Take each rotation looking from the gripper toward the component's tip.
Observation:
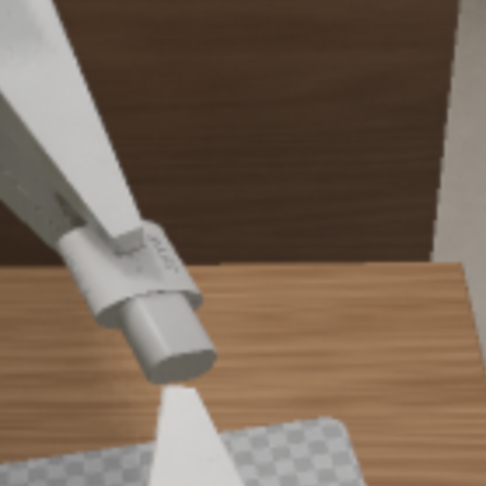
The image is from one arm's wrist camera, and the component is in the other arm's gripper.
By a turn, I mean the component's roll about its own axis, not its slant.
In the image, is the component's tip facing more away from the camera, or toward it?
toward
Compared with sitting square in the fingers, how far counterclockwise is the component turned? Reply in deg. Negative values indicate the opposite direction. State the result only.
+18
